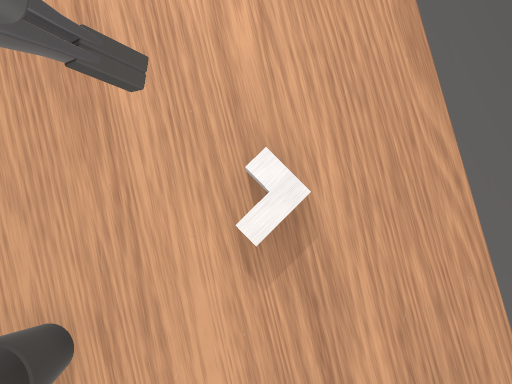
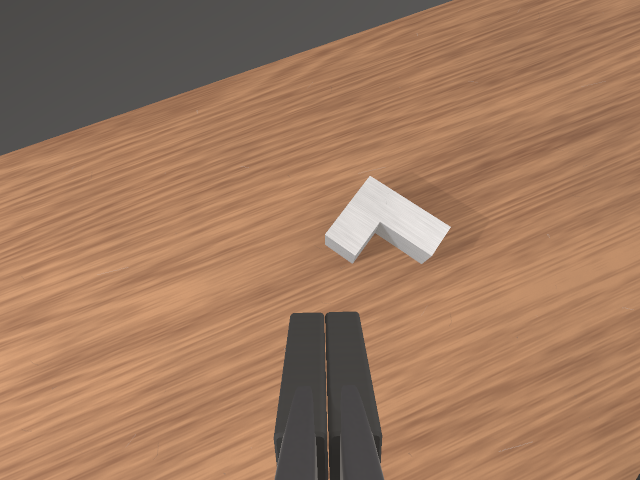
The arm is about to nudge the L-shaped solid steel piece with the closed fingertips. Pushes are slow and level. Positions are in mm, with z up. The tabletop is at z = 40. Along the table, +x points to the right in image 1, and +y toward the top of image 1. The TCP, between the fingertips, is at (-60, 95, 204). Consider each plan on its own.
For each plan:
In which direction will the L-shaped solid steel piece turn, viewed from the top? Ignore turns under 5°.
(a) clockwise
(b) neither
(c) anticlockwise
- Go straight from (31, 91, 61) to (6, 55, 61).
c
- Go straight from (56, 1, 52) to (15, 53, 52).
c
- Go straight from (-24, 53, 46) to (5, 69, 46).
a
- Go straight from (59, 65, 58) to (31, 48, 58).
b
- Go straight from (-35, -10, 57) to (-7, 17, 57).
b
